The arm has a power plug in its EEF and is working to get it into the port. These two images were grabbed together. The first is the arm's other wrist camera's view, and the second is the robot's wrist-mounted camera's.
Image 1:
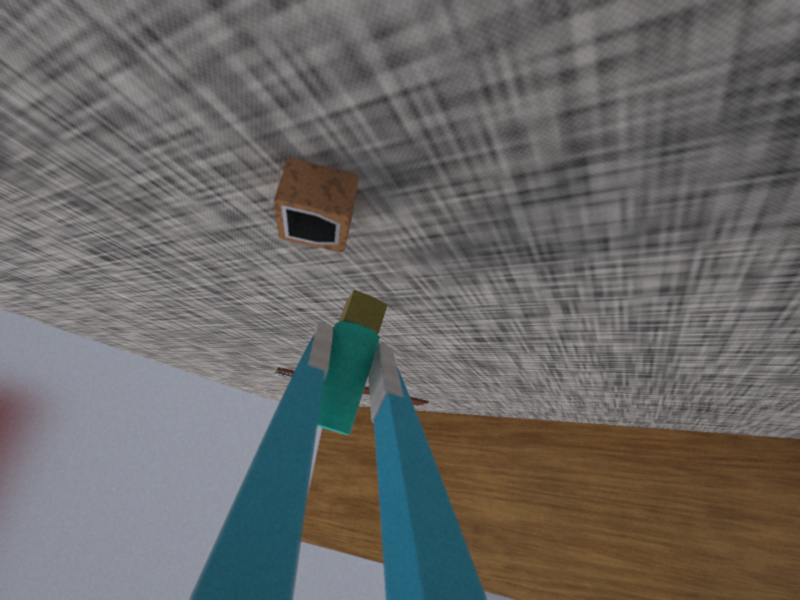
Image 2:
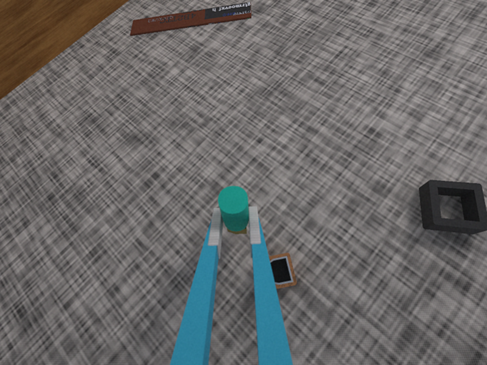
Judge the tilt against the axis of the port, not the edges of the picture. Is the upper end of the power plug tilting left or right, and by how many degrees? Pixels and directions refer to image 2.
Right, 6 degrees
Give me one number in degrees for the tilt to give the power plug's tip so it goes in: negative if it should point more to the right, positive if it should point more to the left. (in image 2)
-6°
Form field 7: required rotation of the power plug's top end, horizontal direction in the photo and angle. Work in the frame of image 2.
Left, 6°
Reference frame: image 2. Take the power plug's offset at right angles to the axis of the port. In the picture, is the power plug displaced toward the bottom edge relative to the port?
No
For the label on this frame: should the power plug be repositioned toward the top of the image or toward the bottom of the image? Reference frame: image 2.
Bottom
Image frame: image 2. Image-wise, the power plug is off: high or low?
High
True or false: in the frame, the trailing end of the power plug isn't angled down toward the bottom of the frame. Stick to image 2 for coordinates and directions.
True
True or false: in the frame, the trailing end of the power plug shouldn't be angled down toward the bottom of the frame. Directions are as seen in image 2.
False
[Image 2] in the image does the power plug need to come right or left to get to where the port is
right
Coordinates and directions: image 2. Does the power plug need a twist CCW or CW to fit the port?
It needs an 8° twist CCW.
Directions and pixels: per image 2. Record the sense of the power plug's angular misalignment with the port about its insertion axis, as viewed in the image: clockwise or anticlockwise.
clockwise
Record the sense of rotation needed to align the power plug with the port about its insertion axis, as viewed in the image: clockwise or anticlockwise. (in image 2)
anticlockwise
